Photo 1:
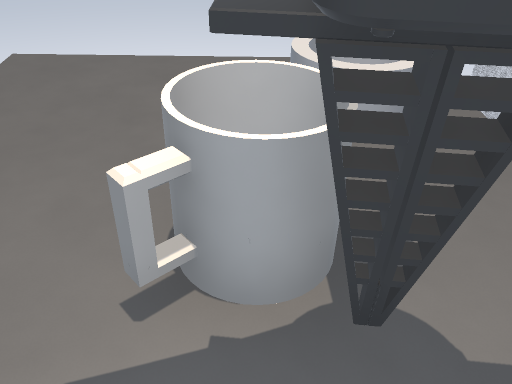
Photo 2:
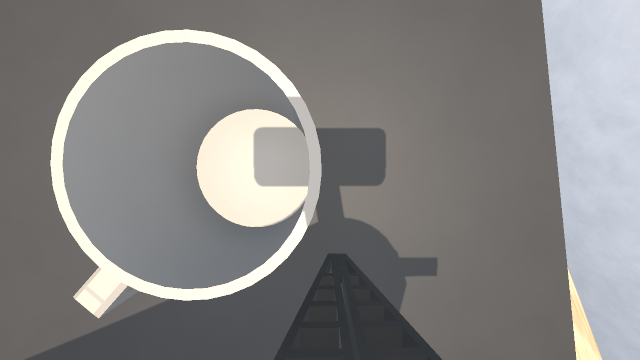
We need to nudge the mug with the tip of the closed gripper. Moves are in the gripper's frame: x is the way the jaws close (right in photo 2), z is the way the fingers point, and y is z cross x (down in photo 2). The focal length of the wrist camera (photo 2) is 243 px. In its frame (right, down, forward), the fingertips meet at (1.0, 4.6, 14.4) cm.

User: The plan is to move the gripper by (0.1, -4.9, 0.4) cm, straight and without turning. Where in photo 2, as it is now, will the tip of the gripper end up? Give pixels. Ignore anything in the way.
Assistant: (337, 173)

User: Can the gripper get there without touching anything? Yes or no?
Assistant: No
